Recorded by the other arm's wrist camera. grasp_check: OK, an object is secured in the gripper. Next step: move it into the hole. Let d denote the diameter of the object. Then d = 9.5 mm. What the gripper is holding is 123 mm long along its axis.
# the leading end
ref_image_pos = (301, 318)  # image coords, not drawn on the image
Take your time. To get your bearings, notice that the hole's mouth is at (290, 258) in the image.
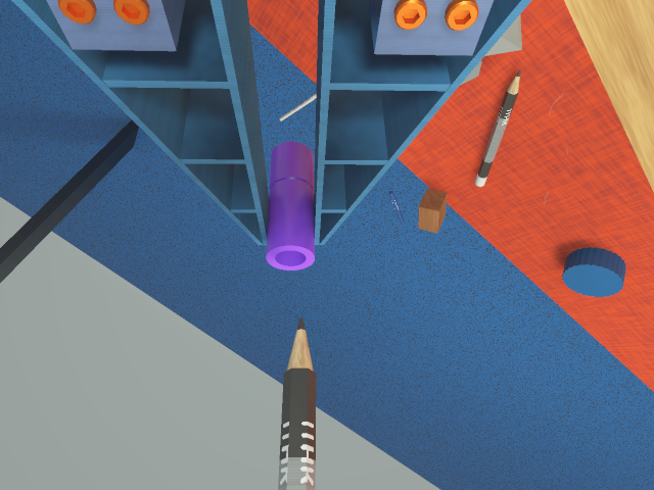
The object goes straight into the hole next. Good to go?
Not yet. Swing the object's tail end 3° to the far side, pivoting on its leading end. Move the object 3.7 mm left and 4.1 mm to the near side. Then guide it straight in.
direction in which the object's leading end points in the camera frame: [0.00, -0.83, 0.56]
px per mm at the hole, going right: 3.1
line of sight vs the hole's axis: 59°
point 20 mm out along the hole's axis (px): (289, 314)
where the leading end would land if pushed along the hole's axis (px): (301, 264)
